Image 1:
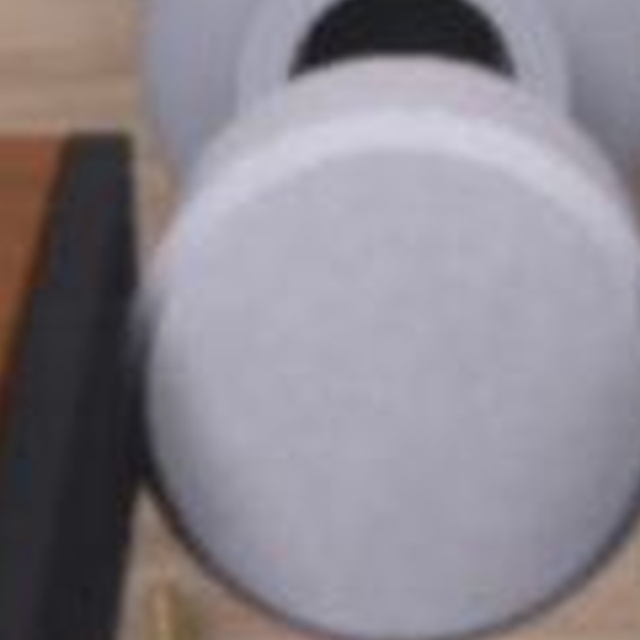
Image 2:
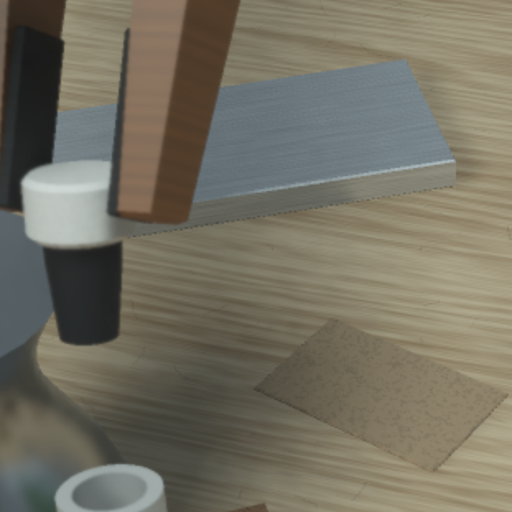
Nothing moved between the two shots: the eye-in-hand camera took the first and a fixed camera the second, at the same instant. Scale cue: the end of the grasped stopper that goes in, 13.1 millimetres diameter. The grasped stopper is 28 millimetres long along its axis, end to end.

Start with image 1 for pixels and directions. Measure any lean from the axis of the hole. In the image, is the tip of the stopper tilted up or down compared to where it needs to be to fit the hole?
up

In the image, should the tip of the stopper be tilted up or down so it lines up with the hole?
down

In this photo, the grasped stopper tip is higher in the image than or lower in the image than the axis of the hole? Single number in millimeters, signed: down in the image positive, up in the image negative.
1.0

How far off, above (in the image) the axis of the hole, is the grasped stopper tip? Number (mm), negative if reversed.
-1.0

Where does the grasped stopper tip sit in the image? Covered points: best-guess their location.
(402, 176)

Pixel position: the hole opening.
(402, 94)

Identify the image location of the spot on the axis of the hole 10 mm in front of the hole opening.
(402, 110)

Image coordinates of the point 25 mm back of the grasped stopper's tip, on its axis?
(401, 362)

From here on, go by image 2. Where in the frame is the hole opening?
(109, 491)

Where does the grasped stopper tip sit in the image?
(89, 335)

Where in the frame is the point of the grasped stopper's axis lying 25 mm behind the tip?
(78, 191)

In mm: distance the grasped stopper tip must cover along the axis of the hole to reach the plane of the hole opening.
29.8 mm

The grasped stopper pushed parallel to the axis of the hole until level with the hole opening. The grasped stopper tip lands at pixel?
(112, 488)

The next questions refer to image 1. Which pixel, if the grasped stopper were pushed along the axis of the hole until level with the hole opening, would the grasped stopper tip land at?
(401, 112)

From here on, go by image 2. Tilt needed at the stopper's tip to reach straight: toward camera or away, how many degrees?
Away, 6°

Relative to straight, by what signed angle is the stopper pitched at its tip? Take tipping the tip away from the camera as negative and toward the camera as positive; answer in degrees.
+6°
